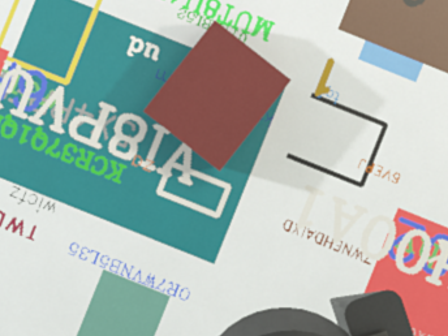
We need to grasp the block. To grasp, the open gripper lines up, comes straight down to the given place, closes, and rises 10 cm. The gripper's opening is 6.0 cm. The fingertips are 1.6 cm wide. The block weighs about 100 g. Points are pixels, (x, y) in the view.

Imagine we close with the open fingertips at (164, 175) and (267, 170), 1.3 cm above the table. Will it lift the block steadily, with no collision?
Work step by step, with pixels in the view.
Way in: clear.
The fingers overlap it by 1.9 cm from their tips.
They meet a corner or a slope.
That's too steep for friction to hold.
Answer: No
